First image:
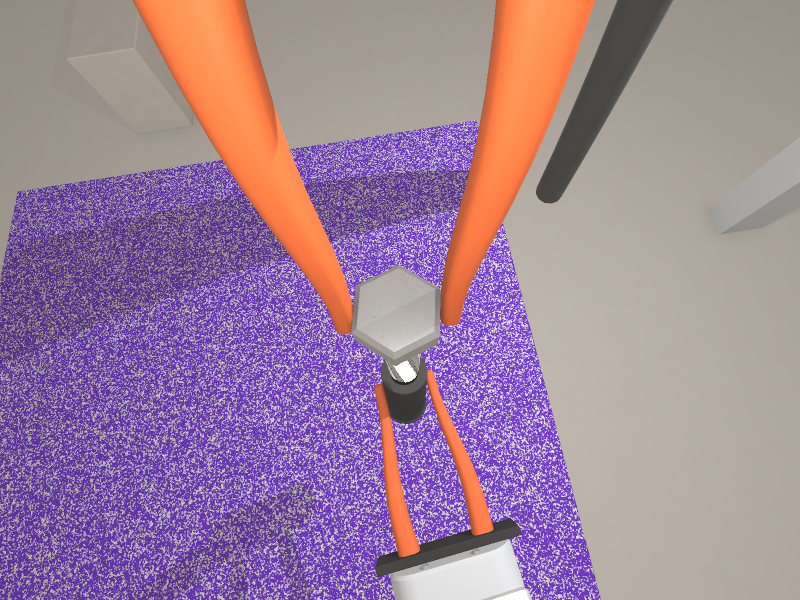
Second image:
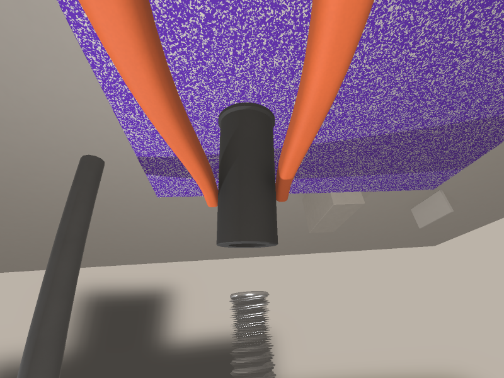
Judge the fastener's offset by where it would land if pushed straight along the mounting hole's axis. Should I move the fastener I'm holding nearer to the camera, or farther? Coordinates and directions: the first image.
I should move it farther.
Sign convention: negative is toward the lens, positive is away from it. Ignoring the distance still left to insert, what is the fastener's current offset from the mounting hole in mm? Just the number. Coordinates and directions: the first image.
-6
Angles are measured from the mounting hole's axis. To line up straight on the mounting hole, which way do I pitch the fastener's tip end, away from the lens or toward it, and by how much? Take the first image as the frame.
Toward the lens, 12°
